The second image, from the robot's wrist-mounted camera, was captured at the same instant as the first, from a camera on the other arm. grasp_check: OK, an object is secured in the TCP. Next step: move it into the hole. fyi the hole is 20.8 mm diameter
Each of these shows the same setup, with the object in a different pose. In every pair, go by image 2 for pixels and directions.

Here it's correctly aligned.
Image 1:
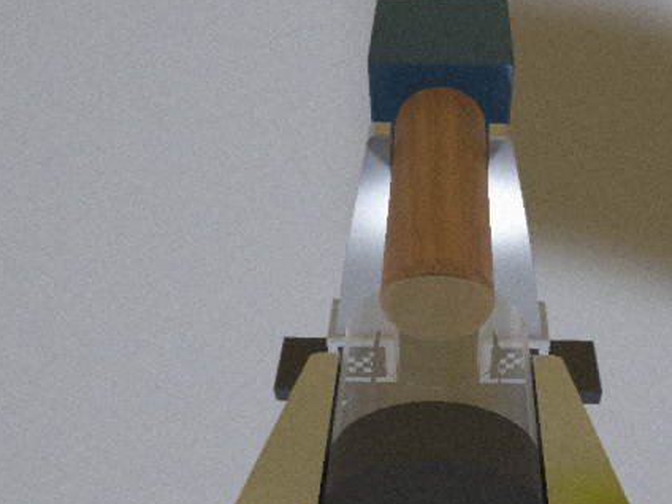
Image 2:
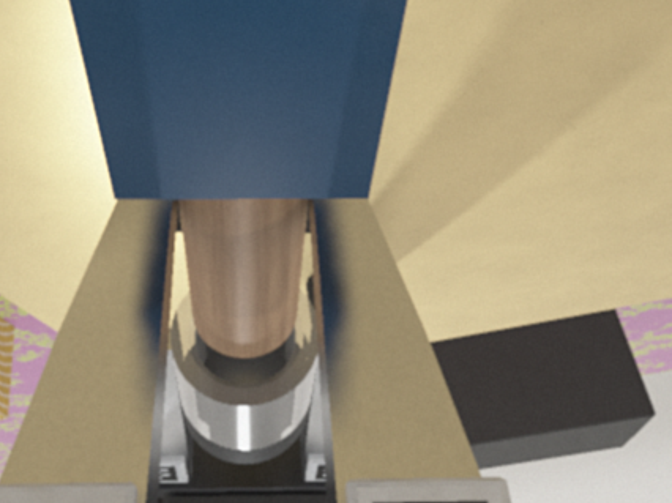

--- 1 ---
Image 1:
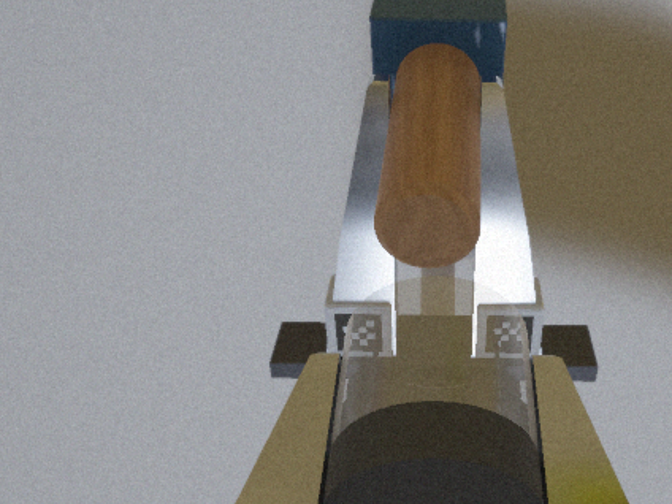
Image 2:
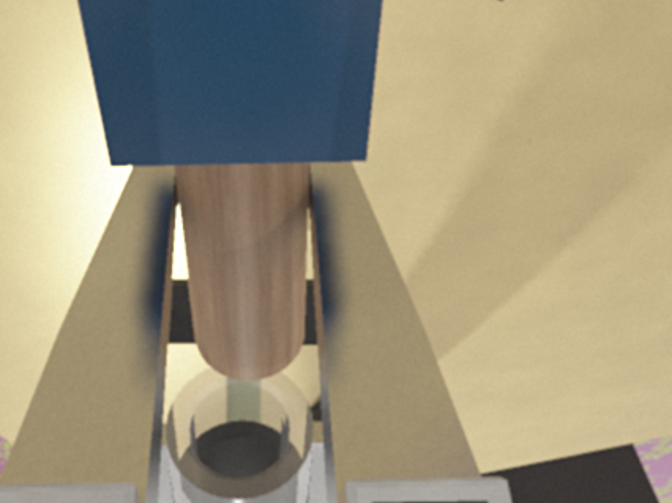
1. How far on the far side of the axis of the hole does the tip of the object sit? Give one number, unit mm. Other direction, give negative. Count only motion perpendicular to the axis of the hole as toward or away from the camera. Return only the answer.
3
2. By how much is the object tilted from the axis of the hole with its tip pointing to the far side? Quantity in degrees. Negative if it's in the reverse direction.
2
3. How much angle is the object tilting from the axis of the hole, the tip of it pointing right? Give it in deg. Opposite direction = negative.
1
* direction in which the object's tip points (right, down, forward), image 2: [0.01, 0.77, 0.64]
